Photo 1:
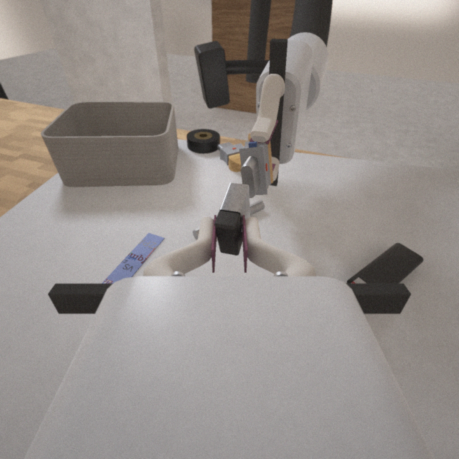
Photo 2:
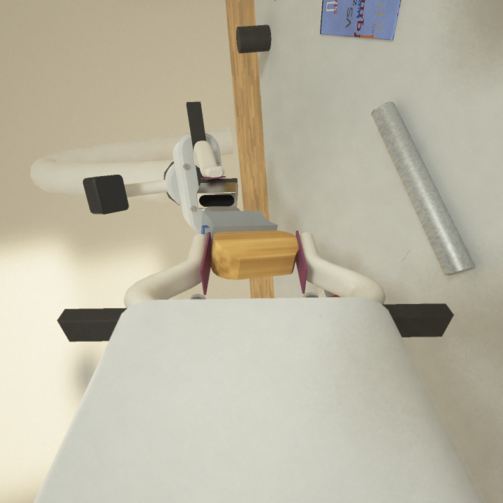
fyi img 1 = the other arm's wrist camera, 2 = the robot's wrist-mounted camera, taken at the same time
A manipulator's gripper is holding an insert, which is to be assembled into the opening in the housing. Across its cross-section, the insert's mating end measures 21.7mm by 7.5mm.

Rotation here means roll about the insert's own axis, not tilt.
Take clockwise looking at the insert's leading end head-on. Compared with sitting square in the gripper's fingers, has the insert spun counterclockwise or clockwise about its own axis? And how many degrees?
counterclockwise, 10°
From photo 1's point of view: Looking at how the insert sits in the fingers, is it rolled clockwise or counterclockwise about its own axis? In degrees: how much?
counterclockwise, 10°
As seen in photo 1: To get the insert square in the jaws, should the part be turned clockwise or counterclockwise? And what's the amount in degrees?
clockwise, 10°
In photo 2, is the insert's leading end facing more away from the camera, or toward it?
away
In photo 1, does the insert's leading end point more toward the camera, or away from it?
toward
